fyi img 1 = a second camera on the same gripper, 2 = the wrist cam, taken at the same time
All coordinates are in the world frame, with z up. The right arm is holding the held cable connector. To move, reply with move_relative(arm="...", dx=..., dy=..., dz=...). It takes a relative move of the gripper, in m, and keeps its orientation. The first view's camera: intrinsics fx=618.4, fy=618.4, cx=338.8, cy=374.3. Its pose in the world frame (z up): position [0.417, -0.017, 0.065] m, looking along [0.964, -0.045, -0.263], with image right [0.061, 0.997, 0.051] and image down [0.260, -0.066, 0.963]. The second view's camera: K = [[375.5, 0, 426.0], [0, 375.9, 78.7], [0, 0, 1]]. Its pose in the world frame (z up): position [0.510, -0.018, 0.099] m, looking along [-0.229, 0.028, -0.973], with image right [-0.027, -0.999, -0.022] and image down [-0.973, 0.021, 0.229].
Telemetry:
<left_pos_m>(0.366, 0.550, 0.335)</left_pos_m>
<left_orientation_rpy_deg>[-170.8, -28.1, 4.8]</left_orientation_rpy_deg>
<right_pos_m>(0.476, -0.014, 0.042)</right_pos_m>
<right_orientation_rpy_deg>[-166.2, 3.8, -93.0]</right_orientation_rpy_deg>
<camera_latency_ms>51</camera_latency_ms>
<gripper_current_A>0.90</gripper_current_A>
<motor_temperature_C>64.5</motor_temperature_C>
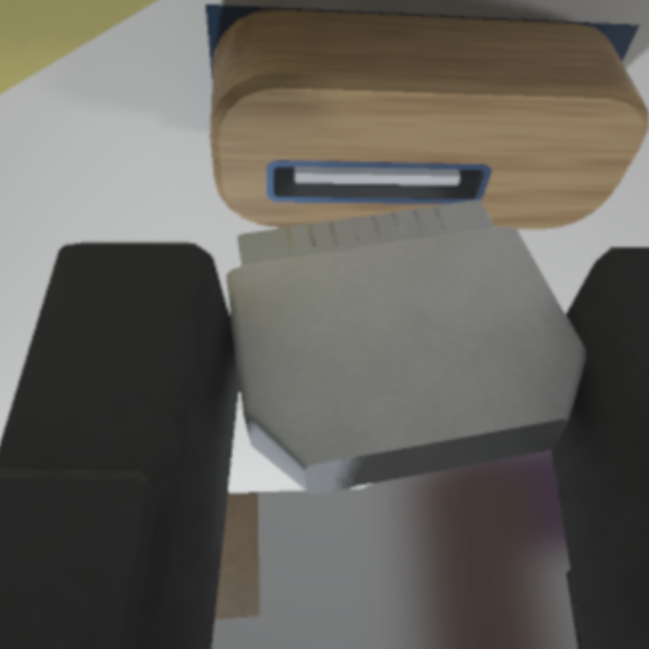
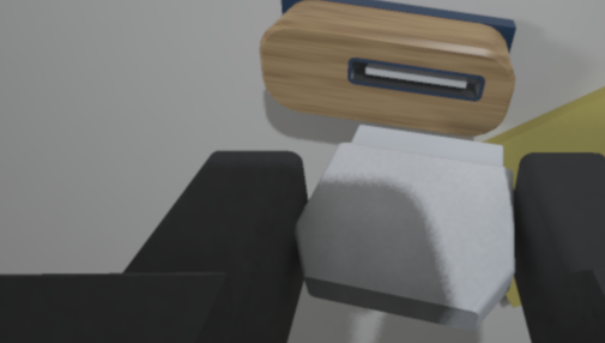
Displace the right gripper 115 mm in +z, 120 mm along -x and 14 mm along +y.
move_relative(arm="right", dx=-0.120, dy=0.014, dz=0.115)
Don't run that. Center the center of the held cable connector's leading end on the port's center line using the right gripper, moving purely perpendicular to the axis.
move_relative(arm="right", dx=0.006, dy=0.004, dz=0.002)
